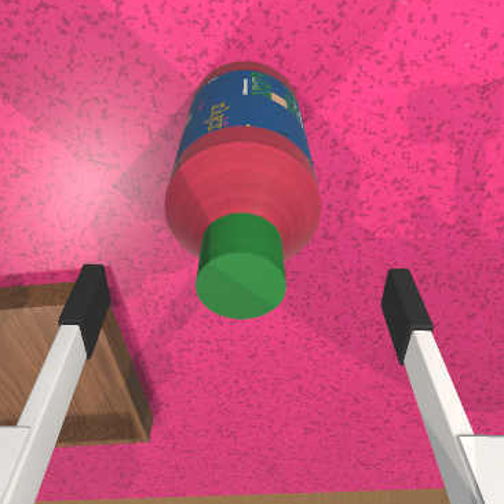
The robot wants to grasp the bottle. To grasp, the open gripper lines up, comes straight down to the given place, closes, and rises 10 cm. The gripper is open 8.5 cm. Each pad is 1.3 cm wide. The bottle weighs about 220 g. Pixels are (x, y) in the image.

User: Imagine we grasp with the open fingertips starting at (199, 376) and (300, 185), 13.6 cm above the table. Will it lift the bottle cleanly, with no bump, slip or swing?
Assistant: No.
